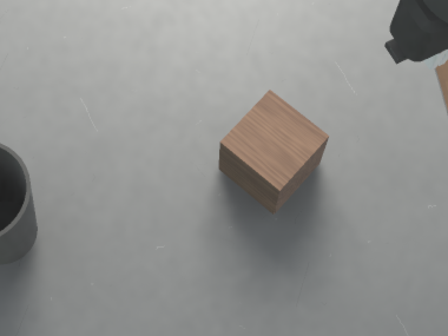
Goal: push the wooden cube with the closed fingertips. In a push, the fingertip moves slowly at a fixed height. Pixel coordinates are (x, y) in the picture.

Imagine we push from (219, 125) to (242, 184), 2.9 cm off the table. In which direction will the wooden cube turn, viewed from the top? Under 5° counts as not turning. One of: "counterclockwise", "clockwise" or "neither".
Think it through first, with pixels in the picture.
In the picture, it goes mostly down.
The center of mass is at (271, 153).
The push's line passes left of the center of mass.
Pushing down, left of the center of mass, turns it counterclockwise.
Answer: counterclockwise
